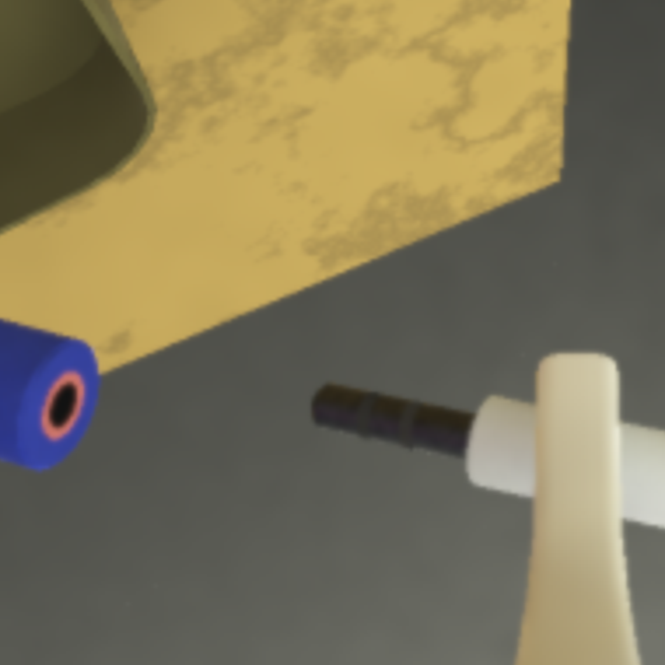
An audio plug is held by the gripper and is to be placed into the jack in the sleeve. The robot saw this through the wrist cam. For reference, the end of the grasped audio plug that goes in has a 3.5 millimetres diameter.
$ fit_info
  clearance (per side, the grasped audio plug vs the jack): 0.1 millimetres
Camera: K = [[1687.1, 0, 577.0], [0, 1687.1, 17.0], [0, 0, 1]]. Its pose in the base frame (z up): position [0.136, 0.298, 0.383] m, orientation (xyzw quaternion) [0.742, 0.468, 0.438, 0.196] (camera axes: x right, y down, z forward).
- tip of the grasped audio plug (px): [318, 404]
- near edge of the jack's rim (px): [50, 402]
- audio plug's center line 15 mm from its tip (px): [497, 442]
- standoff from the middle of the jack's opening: 22 mm
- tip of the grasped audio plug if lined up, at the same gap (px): [306, 472]
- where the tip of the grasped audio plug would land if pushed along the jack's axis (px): [75, 340]
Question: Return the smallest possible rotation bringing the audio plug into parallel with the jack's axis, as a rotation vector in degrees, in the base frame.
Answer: [2, 2, -2]
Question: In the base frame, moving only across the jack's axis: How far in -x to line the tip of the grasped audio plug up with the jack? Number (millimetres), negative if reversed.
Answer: -3
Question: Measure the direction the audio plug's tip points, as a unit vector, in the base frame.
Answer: [0.05, -0.72, -0.70]
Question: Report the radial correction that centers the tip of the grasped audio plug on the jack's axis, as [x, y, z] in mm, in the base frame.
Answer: [2.5, -3.4, 3.3]
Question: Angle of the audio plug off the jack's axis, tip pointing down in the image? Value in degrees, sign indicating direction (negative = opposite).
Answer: +2
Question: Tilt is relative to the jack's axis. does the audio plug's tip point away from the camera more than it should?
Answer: yes
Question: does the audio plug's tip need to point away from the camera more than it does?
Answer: no
